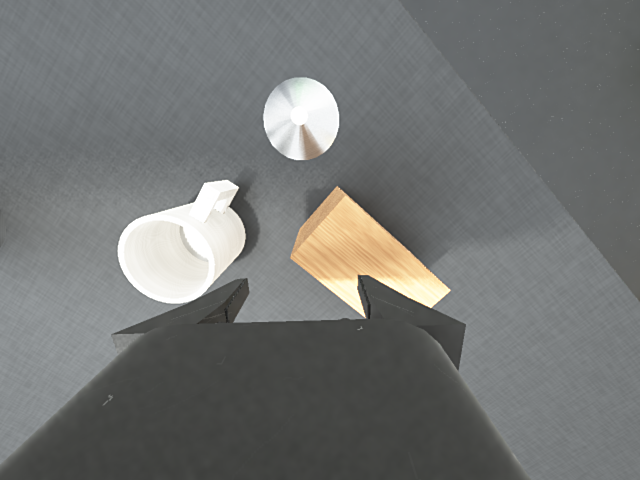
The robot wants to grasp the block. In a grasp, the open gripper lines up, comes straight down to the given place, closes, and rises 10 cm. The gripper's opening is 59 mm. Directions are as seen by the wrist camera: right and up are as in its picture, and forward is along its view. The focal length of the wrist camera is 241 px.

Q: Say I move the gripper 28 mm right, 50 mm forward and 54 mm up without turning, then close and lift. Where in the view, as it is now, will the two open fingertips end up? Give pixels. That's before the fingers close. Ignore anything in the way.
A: (305, 201) and (384, 198)

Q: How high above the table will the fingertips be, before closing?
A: 60 mm

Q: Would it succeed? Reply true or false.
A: false

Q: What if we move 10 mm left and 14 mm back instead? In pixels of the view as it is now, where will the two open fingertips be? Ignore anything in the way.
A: (220, 290) and (341, 287)

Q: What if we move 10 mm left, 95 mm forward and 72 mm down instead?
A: (267, 343) and (330, 341)
